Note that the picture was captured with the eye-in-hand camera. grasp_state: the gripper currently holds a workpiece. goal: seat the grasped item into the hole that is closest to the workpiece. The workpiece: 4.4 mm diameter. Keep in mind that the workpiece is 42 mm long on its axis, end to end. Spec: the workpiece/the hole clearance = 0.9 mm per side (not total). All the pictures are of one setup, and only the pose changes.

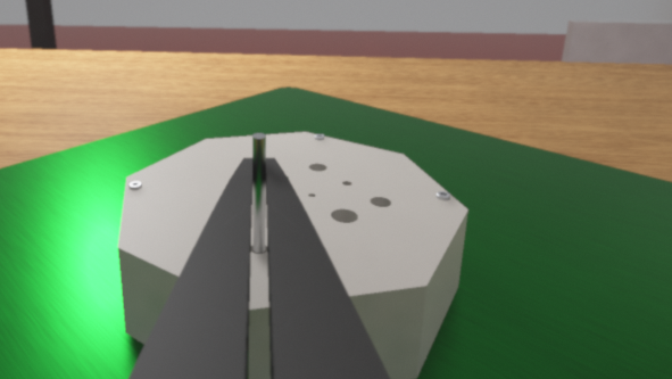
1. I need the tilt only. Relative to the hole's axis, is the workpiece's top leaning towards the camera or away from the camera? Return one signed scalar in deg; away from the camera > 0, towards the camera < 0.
-2
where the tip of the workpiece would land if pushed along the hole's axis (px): [259, 249]
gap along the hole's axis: 0 mm

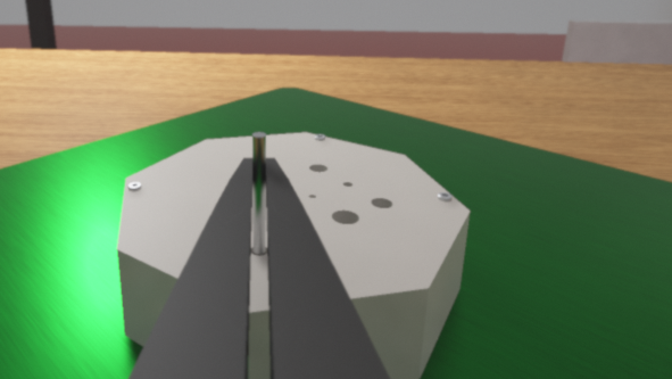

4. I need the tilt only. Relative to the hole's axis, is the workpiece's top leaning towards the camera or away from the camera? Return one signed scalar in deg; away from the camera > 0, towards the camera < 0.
0
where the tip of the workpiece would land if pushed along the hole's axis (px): [259, 250]
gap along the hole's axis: 0 mm

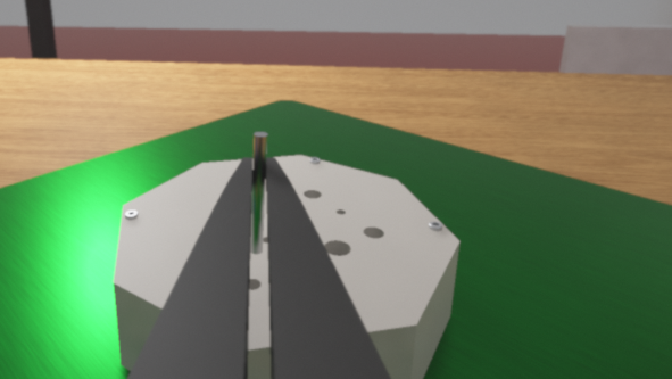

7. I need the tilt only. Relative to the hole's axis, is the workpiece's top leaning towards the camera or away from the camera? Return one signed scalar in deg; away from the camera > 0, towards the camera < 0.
1
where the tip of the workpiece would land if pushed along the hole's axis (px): [256, 285]
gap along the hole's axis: 14 mm

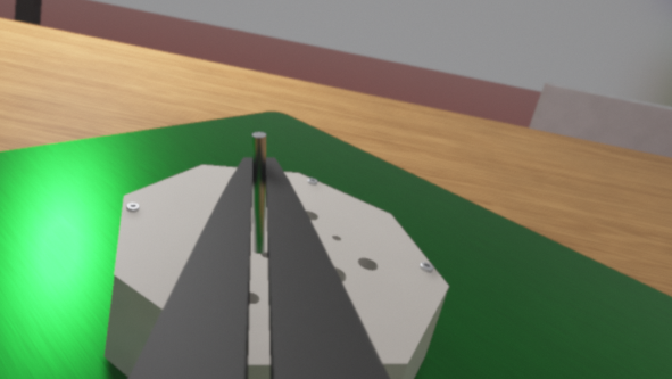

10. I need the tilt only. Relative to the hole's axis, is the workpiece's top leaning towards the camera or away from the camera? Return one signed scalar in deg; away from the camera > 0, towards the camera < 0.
-2
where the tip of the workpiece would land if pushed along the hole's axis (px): [248, 299]
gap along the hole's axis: 20 mm
